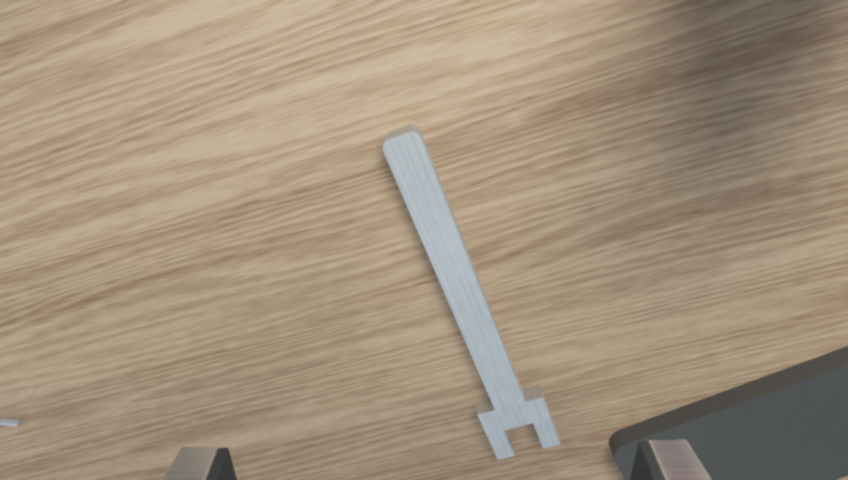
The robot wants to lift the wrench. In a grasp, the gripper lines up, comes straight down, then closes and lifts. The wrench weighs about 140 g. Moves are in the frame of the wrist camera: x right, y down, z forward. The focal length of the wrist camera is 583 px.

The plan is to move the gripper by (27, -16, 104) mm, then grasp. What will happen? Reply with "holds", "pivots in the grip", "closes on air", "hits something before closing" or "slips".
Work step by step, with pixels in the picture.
Open fingertips: (389, 324) and (606, 320)
Their height above the table: 5 mm
Way in: clear.
The fingers overlap it by 3 mm from their tips.
Width at the pads: 17 mm
Once gripped, the pads press on it head-on.
Weight: about 140 g
Center of mass: (479, 327), 3 mm horizontally from the middle of where it's gripped
The pads can hold that.
Answer: holds

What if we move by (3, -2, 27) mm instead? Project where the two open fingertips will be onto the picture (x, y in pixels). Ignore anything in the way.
(279, 419) and (605, 414)

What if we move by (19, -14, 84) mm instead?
(365, 338) and (603, 334)

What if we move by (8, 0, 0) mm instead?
(271, 467) and (670, 462)

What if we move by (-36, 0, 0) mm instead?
(67, 467) and (464, 462)

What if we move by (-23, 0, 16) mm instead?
(160, 441) and (512, 436)

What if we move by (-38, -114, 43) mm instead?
(151, 12) and (446, 6)
